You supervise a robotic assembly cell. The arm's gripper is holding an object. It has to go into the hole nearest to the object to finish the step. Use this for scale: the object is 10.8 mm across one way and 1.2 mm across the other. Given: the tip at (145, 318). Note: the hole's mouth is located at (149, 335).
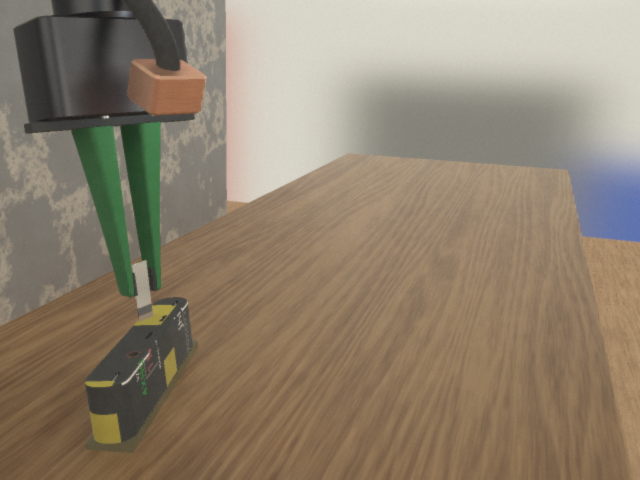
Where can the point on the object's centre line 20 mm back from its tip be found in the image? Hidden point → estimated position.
(142, 292)

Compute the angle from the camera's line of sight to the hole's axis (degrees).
68.8

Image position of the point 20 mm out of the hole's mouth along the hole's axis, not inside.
(145, 308)

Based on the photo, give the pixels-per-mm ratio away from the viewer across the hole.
0.5

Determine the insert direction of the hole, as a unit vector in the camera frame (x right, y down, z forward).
[0.06, 0.96, 0.26]

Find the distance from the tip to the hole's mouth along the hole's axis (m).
0.0142

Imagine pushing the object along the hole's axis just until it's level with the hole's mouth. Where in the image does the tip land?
(148, 337)

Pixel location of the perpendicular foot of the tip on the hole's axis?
(146, 316)

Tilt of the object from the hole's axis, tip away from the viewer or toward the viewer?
Away

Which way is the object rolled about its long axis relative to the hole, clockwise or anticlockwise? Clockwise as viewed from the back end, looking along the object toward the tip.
Clockwise

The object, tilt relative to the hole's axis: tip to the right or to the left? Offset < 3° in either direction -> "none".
none

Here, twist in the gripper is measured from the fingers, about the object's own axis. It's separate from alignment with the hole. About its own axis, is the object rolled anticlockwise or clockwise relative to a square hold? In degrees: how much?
Unclear from this view: probably between 23.0° clockwise and 6.0° anticlockwise. A closer look or another angle would help.
